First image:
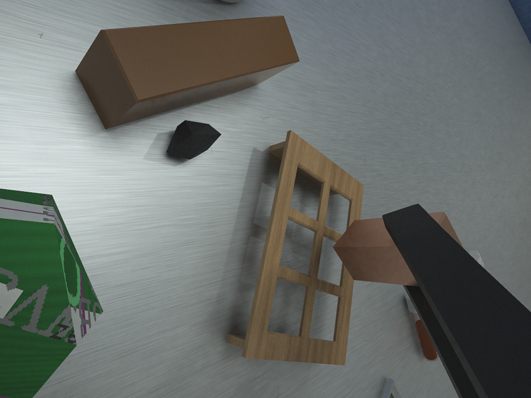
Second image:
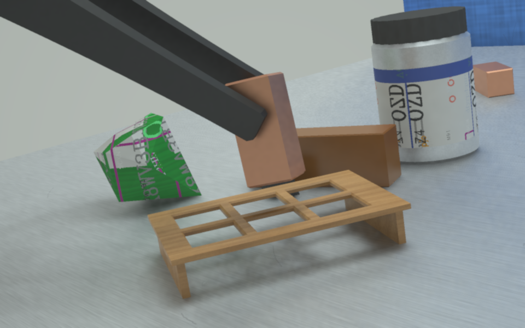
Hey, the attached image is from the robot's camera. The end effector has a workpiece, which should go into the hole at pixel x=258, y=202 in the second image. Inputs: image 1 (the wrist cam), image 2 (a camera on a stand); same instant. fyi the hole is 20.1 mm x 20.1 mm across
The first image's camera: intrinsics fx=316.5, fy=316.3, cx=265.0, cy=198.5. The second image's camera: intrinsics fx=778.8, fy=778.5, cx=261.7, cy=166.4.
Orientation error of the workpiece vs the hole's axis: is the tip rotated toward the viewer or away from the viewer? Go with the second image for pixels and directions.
toward
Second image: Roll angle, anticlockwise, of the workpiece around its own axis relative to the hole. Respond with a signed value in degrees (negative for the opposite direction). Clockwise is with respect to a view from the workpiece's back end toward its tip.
-34
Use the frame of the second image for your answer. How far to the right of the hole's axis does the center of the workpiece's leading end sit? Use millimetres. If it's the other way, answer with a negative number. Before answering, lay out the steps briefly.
Tip at [277, 180], hole at [258, 202]
Gap along the axis ≈ 13.1 mm
Pushed straight in, it lands at [282, 212]
Its miss has a component of 21.6 px to the right
Scale that way ≈ 2.46 px/mm
Offset = 21.6 / 2.46 = 8.8 mm
So: 8.8
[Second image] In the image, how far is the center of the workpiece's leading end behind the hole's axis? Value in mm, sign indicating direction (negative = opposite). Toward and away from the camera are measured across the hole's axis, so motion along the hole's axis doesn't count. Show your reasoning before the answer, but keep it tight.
The second image: tip at [277, 180], hole at [258, 202]
The first image: tip at [352, 249], hole at [300, 247]
Let g be the gap along the axis, d the offset away from the second image's camera, and s the offset to the right in the second image
s ≈ 8.8 mm
In the second image it looks 7.4 mm out along the axis: 0.96 g + 0.29 d = 7.4
In the first image it looks 22.7 mm out along the axis: 0.76 g - 0.57 d + 0.32 s = 22.7
Solving: g = 13.0 mm, d = -17.5 mm
So: -17.5
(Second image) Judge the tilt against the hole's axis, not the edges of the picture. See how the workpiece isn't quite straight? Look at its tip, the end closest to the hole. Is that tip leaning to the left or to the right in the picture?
Right
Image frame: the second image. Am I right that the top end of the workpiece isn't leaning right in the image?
Yes
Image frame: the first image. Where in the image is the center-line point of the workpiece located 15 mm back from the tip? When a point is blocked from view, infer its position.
[381, 249]
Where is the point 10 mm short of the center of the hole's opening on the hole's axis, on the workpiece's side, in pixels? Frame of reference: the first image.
[319, 247]
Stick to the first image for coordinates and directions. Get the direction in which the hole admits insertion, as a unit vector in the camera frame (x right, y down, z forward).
[-0.68, 0.11, 0.72]
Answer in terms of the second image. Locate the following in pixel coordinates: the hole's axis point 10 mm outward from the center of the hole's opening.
[255, 179]
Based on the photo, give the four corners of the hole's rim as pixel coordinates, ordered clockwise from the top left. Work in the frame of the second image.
[230, 202], [274, 192], [288, 203], [241, 214]
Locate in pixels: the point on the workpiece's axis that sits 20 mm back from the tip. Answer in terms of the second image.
[265, 130]
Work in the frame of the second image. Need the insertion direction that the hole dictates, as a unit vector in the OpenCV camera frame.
[0.15, 0.96, 0.24]
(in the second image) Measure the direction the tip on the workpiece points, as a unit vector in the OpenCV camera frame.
[0.23, 0.97, 0.09]
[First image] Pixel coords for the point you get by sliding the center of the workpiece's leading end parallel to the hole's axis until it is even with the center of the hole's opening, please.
[328, 249]
